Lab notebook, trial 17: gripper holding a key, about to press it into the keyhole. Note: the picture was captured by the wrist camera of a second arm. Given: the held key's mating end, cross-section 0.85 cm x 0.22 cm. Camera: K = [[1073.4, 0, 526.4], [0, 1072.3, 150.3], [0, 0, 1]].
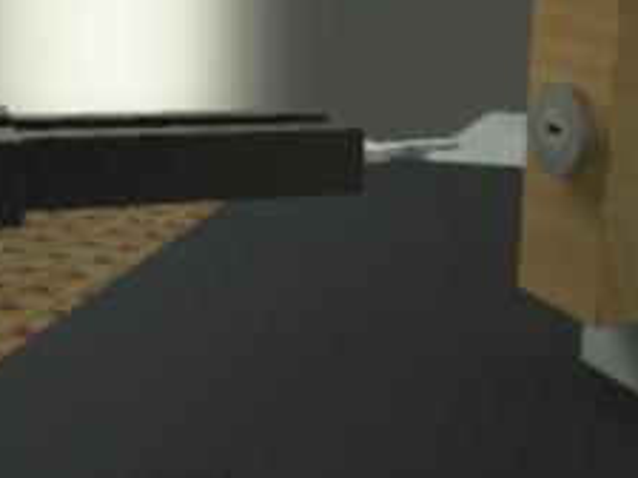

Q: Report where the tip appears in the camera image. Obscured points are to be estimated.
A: (457, 144)

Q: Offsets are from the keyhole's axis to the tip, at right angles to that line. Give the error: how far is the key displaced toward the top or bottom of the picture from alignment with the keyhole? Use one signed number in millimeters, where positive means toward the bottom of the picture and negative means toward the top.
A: +3 mm

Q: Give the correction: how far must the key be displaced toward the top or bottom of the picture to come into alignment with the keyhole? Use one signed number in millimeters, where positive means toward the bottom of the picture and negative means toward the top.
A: -3 mm

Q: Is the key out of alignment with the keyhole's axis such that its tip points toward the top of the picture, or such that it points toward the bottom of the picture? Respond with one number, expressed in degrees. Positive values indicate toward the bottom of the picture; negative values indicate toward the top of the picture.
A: -1

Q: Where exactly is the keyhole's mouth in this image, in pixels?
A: (553, 129)

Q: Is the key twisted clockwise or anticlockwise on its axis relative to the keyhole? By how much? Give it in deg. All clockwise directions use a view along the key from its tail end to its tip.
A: Unclear from this view: somewhere between 24° clockwise and 22° anticlockwise. I'd look again from closer, or from another side.

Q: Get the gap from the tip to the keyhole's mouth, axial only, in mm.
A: 35

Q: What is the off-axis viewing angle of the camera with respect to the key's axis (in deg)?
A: 58

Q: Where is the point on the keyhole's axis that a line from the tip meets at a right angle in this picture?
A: (458, 133)

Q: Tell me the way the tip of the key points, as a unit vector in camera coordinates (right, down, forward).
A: [0.81, -0.06, 0.58]

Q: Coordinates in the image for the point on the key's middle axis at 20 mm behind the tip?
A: (399, 148)

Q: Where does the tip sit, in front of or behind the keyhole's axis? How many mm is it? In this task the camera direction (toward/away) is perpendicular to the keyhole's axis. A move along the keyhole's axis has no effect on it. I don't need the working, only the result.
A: 1 mm behind

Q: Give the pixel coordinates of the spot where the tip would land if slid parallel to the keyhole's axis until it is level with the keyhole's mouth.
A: (553, 139)

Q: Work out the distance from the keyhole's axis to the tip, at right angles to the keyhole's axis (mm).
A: 3
